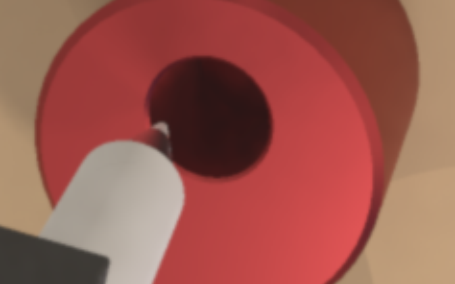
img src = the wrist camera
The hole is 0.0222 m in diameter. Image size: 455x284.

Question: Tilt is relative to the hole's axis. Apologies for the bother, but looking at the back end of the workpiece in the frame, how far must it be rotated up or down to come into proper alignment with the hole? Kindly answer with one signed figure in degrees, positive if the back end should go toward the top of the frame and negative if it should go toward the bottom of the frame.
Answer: +4°
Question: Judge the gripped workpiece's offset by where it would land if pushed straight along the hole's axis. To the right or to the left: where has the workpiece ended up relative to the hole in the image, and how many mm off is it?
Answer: To the left, 5.8 mm
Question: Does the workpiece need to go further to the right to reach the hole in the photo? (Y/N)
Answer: Y
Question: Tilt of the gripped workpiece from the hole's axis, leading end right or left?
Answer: Left
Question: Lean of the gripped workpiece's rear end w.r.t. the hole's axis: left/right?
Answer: Right
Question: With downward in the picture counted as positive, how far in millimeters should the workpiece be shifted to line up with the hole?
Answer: +1.5 mm
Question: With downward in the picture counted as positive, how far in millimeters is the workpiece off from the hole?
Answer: -1.5 mm
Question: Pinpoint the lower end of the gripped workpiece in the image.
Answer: [162, 127]
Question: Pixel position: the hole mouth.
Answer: [208, 120]
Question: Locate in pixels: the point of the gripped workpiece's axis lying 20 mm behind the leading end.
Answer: [138, 175]
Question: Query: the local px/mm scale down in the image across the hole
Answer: 5.4
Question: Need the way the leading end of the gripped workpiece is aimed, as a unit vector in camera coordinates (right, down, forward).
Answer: [0.01, -0.54, 0.84]
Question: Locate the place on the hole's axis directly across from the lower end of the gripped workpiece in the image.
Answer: [195, 136]
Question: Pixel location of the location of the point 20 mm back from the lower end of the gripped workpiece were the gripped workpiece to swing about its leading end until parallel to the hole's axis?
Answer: [126, 166]
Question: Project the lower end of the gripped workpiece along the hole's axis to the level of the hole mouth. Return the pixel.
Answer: [176, 111]
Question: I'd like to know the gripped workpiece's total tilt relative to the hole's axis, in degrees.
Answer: 6
